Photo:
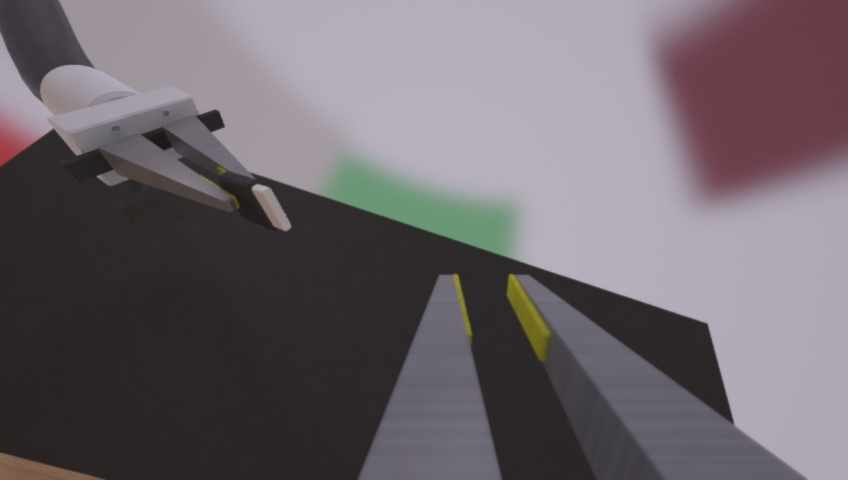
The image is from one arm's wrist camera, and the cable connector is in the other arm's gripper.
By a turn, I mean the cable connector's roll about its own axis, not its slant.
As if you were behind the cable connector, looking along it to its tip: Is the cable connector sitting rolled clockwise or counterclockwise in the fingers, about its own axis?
clockwise

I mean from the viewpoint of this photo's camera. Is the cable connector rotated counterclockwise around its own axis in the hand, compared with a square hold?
yes
